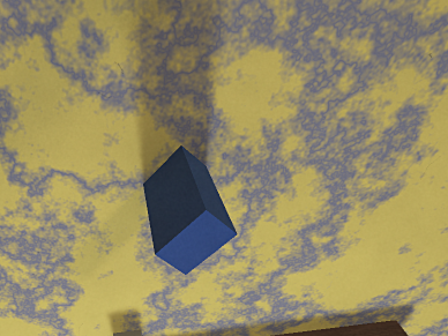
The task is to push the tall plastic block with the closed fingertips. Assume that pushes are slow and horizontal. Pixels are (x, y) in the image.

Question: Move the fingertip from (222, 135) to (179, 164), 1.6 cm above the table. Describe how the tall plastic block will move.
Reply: It slides, and turns counterclockwise by about 35° (seen from above).
